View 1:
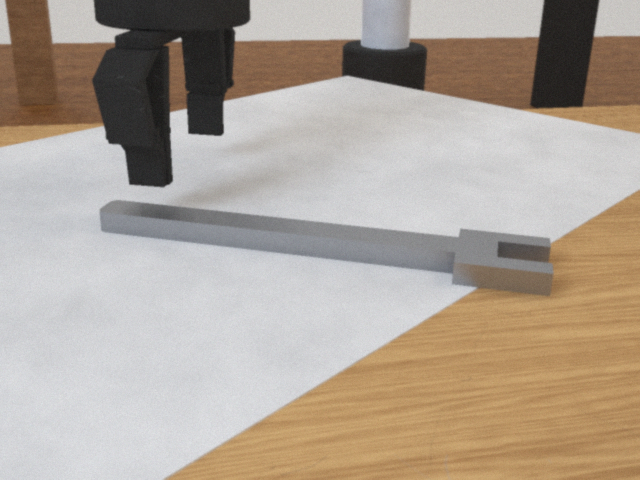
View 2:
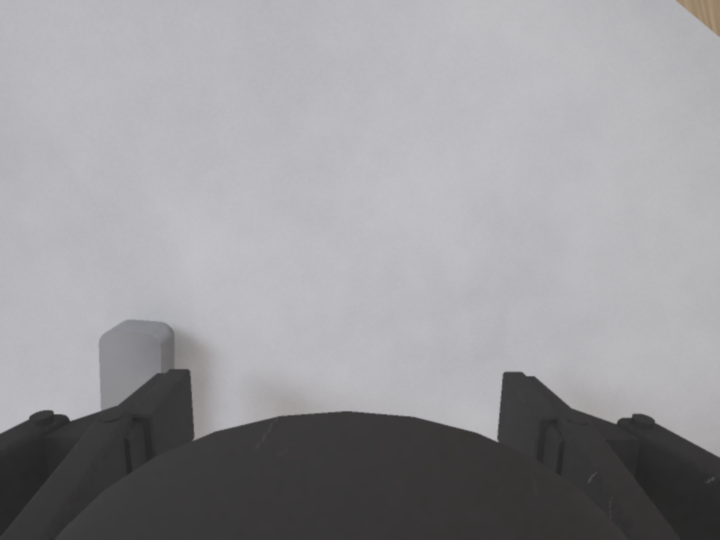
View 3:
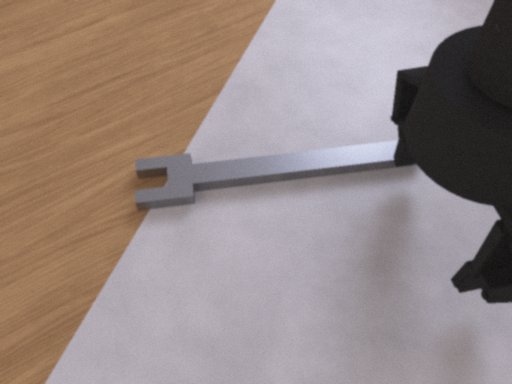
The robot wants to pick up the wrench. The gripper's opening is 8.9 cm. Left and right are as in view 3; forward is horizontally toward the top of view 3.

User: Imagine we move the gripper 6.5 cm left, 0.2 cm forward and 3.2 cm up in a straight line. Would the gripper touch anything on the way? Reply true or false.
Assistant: false
